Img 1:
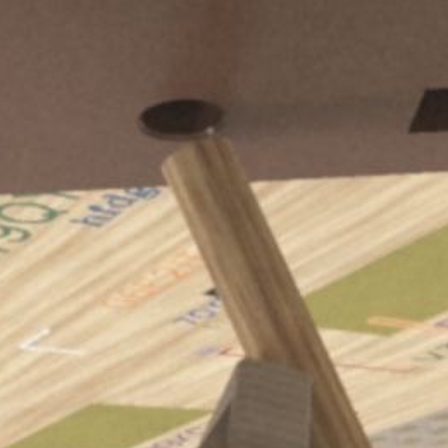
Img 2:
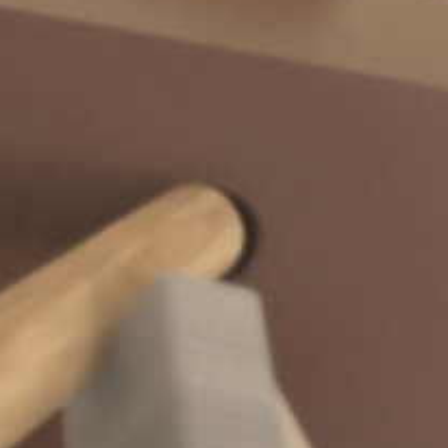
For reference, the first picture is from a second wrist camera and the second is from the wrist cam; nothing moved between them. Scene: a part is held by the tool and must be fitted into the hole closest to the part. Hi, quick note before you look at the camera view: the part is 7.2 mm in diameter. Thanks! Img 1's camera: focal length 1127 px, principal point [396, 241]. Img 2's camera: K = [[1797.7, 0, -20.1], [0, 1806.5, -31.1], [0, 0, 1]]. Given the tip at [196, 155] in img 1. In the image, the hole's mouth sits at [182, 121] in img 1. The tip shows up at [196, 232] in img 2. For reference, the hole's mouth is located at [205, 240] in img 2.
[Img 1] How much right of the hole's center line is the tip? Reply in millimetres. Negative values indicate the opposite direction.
1.0
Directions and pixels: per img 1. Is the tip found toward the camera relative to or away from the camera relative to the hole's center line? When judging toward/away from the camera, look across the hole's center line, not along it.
away
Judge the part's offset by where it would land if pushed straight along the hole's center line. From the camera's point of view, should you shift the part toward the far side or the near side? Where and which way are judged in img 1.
The near side
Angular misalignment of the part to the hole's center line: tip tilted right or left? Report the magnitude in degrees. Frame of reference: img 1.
left, 18°
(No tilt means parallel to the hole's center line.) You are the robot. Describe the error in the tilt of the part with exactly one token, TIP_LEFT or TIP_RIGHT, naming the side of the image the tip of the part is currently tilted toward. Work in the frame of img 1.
TIP_LEFT
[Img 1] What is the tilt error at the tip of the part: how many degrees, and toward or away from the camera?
5° toward the camera
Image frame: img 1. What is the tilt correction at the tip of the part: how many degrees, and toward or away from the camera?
5° away from the camera
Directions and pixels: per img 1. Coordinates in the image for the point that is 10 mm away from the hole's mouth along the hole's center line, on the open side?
[190, 215]
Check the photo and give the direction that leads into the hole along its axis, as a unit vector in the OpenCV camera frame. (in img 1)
[-0.14, -0.93, 0.35]
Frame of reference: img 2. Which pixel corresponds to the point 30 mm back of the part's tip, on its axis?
[53, 332]
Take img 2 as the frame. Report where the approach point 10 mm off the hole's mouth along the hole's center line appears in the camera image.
[209, 288]
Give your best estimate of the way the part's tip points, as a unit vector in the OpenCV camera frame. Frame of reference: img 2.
[0.40, -0.07, 0.92]
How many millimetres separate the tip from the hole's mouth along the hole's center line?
3.0 mm
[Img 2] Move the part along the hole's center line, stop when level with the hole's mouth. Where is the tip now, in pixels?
[195, 218]
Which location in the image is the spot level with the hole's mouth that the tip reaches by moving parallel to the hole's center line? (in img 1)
[193, 128]
